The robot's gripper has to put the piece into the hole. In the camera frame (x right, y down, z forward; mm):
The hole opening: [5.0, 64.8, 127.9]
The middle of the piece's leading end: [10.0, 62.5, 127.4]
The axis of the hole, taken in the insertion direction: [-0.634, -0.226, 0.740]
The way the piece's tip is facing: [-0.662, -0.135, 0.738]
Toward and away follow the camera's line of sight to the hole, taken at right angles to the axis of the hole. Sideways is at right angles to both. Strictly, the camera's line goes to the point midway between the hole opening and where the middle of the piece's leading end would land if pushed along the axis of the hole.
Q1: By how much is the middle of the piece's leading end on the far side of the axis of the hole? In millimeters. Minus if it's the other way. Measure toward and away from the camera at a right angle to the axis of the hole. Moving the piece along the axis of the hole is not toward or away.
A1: +0.4
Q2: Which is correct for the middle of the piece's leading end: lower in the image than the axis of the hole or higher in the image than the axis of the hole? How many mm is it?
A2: Higher, 4.6 mm
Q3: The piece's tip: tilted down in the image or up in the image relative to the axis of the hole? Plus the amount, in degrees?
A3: Down, 4.8 degrees
